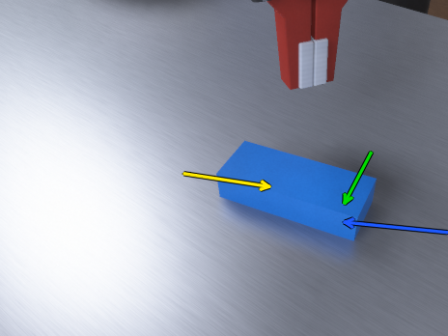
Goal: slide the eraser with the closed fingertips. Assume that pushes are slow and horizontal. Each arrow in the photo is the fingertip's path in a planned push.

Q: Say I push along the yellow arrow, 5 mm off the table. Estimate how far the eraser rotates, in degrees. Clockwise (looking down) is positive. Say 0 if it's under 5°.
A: 0

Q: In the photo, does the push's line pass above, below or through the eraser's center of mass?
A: Through it

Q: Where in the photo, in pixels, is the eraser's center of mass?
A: (296, 187)

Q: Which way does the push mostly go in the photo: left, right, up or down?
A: right
